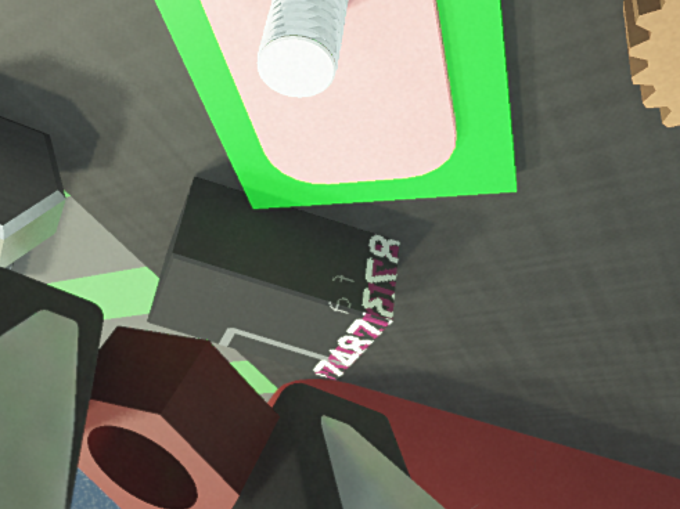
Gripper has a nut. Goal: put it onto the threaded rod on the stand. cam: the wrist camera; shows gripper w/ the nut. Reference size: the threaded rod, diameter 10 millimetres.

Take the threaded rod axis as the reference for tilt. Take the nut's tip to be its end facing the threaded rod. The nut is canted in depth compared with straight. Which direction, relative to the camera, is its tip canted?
Away from the camera
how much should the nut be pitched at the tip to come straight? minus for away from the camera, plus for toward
+10°
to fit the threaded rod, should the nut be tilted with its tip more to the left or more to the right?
left
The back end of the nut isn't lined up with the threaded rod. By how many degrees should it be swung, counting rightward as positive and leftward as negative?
+16°
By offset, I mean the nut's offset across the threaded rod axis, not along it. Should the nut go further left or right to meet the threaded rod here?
right
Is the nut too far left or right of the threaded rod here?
left
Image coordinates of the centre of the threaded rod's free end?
(295, 69)
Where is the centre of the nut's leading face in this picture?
(188, 395)
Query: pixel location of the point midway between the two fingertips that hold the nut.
(163, 412)
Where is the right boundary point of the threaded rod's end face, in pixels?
(334, 77)
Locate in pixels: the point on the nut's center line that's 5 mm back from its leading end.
(161, 437)
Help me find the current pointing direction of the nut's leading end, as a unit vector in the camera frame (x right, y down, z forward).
[0.45, -0.61, 0.65]
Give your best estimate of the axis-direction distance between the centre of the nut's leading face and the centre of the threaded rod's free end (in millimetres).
44.7
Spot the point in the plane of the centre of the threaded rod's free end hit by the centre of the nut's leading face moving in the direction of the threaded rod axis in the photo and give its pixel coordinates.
(268, 63)
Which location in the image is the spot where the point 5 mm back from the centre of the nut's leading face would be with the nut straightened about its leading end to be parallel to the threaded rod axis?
(175, 447)
